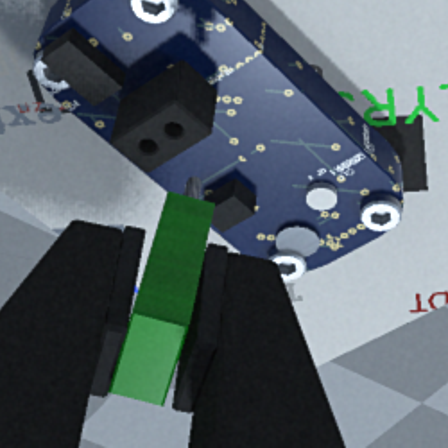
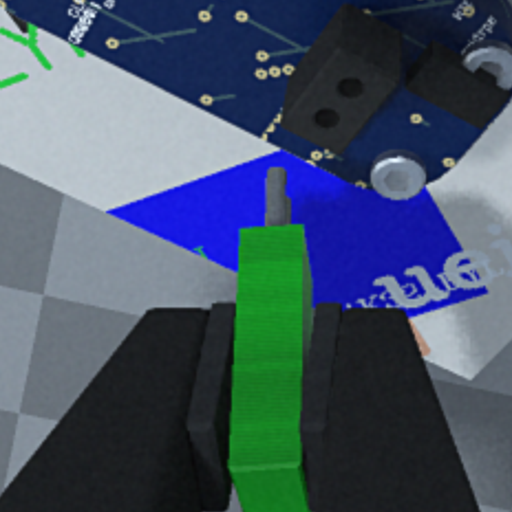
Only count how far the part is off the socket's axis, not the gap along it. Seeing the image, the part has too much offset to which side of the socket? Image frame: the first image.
The right
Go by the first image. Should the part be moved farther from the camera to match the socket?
Yes
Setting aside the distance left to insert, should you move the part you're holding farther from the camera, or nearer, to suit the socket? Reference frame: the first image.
Farther
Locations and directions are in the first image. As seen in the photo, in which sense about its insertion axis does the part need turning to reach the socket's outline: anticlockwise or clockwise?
clockwise
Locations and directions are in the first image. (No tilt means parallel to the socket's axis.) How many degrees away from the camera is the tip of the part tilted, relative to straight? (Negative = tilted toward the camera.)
14°
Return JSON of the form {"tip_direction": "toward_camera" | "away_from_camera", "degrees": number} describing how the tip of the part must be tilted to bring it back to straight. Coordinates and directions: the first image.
{"tip_direction": "toward_camera", "degrees": 14}
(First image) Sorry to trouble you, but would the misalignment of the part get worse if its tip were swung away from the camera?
Yes
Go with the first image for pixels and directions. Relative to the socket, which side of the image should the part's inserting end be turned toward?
Left
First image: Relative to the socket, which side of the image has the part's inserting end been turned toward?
Right
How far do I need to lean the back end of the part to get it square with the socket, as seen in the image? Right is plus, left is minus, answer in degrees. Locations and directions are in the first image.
3°
